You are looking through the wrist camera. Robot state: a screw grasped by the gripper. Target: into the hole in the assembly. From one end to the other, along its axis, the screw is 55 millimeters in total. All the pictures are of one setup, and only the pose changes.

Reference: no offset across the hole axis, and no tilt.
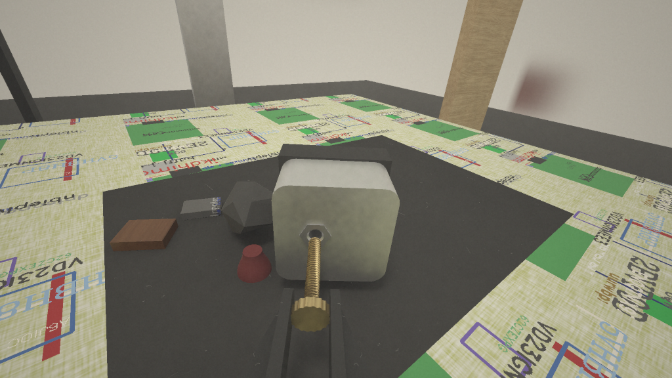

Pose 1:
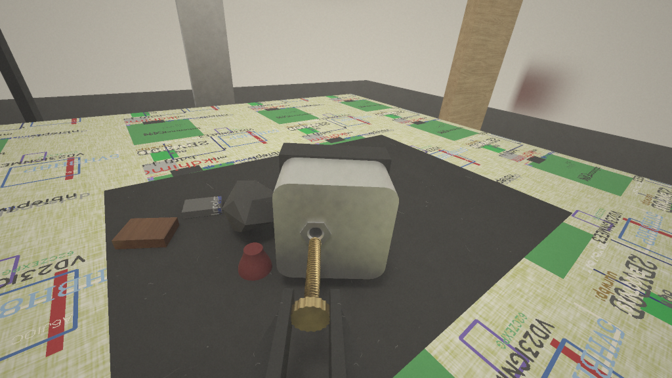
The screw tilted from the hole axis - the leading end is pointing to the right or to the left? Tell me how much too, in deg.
0°
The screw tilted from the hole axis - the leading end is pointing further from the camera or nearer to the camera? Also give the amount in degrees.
0°
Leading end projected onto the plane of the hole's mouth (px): [315, 233]
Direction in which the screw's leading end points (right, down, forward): [-0.03, -0.49, 0.87]

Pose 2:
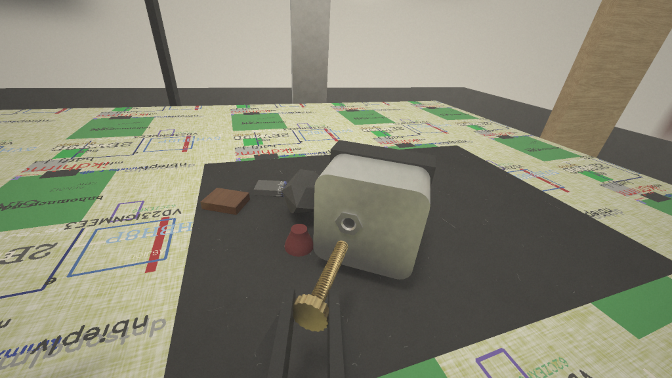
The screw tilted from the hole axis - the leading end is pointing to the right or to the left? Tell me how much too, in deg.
Right, 1°
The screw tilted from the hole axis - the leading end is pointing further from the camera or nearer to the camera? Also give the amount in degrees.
Further, 1°
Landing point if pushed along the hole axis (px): [352, 220]
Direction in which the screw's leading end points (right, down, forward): [0.31, -0.45, 0.84]
